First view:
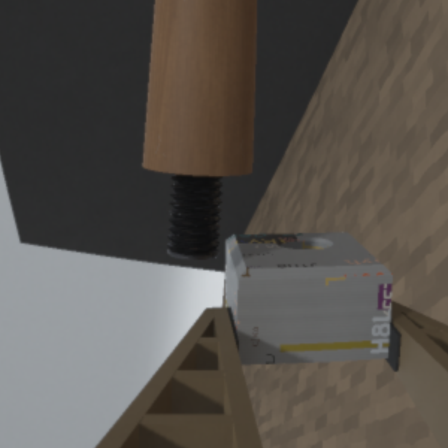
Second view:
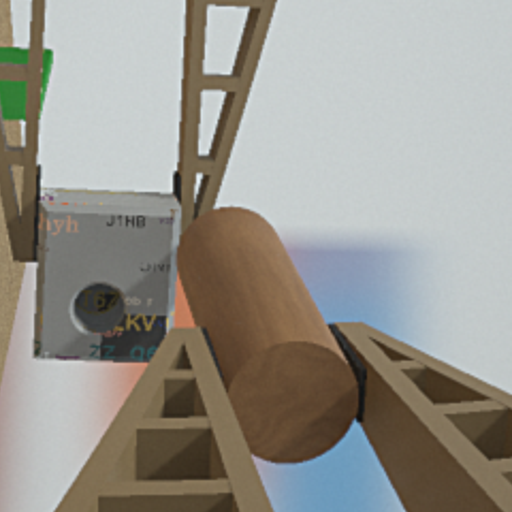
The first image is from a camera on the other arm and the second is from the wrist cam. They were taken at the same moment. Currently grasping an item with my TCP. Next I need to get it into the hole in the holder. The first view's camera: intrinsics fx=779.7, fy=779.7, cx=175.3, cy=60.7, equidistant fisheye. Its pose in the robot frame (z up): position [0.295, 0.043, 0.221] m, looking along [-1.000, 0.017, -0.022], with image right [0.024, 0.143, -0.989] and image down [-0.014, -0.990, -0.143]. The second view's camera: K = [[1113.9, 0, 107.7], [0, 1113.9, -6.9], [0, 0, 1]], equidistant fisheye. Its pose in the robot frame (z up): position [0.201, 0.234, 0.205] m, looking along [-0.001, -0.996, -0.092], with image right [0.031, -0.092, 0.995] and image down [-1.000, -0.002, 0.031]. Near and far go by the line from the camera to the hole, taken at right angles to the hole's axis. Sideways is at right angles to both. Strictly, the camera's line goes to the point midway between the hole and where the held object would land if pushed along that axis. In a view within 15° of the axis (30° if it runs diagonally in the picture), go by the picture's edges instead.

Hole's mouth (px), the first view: (304, 243)
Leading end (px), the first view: (192, 254)
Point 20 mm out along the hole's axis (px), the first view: (306, 149)
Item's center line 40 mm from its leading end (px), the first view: (204, 41)
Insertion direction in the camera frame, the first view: [0.00, 1.00, -0.01]
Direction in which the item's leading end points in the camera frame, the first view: [-0.05, 1.00, -0.02]
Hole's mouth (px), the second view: (99, 309)
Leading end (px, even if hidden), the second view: (220, 238)
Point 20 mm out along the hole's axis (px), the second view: (103, 339)
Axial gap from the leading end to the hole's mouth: 1.8 mm
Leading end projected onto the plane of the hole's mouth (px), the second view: (219, 237)
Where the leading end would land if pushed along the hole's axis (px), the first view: (192, 263)
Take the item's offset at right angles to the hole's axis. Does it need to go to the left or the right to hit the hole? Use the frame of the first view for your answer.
right
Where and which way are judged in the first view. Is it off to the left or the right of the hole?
left
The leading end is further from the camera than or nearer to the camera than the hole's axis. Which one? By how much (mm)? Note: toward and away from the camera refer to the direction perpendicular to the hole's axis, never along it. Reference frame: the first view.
Nearer, 18.7 mm
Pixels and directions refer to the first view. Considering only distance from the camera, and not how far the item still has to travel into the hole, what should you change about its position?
Move it farther from the camera
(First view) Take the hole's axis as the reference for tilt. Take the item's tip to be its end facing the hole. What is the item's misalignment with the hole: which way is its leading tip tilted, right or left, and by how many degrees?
Left, 3 degrees
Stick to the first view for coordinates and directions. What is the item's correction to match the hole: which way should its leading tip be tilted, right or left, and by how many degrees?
Right, 3 degrees
